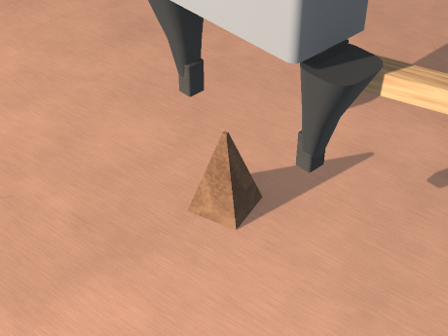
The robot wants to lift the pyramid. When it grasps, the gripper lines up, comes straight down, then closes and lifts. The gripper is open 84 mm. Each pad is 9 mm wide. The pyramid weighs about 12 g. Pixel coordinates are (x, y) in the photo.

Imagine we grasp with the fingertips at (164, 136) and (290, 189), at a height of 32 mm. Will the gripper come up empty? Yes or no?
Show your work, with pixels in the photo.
Way in: clear.
The fingers overlap it by 20 mm from their tips.
Width at the pads: 13 mm
Once gripped, the pads press on it about 15° from head-on.
Weight: about 12 g
Center of mass: (225, 185), 0 mm horizontally from the middle of where it's gripped
The pads can hold that.
Answer: No
